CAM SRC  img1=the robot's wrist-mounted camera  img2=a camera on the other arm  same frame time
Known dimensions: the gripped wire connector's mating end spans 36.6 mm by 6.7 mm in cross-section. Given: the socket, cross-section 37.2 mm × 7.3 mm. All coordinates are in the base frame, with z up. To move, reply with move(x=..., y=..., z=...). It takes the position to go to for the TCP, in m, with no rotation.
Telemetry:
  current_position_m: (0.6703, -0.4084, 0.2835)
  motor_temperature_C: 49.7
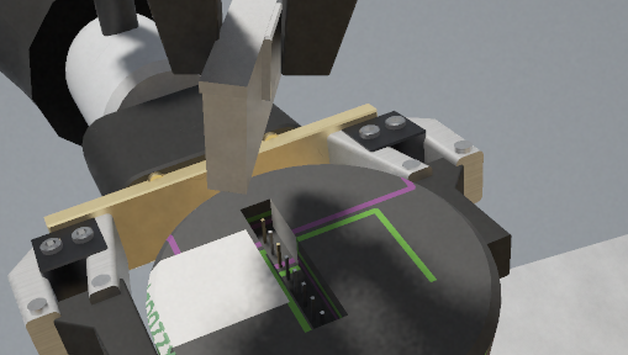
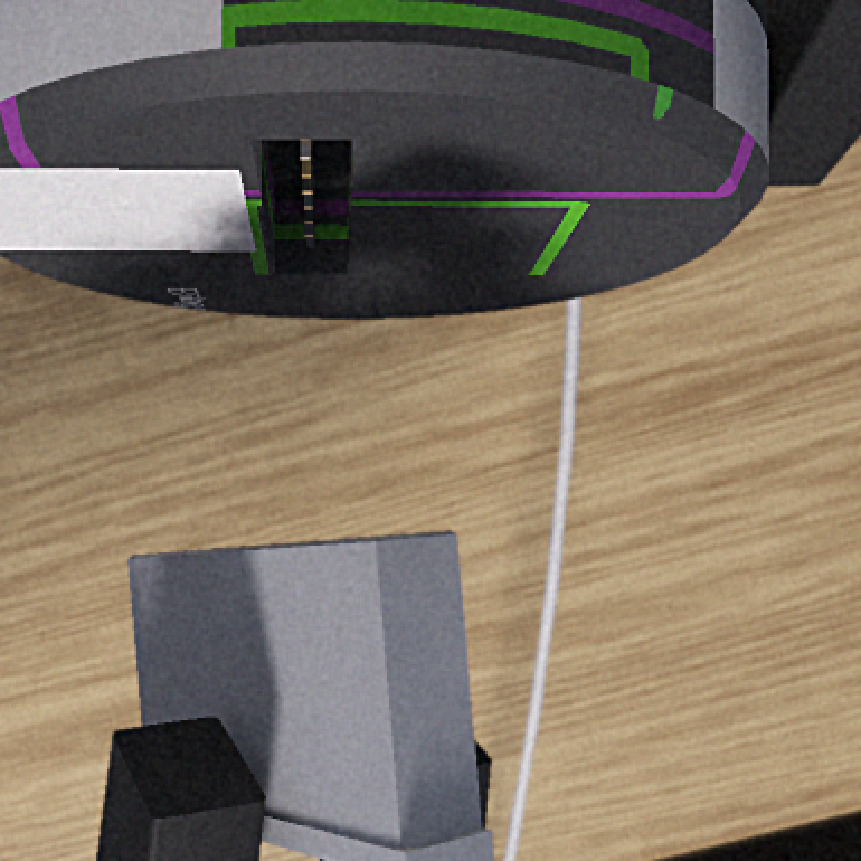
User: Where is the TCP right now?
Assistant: (0.6703, -0.4084, 0.2835)
